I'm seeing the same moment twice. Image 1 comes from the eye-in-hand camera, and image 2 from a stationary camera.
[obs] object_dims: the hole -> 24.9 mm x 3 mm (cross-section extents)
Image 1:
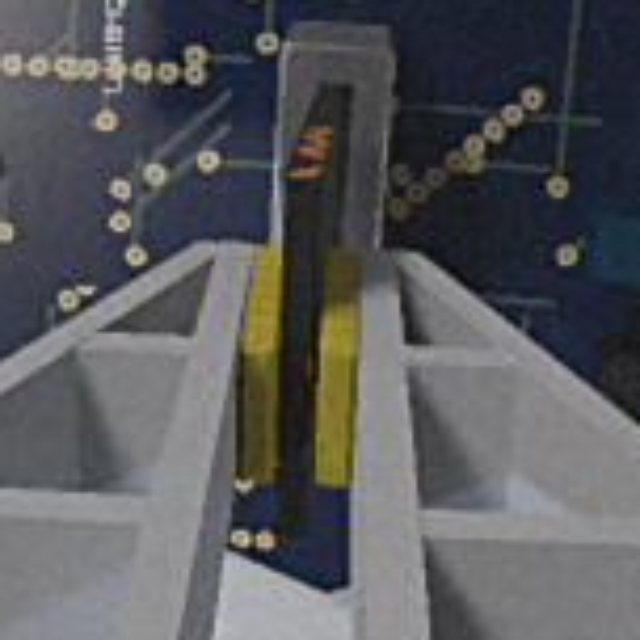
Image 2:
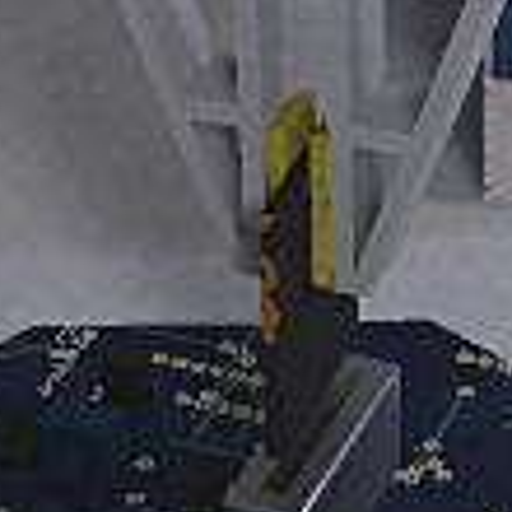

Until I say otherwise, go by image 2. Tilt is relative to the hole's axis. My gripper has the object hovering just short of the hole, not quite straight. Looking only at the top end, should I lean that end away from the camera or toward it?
Away from the camera.
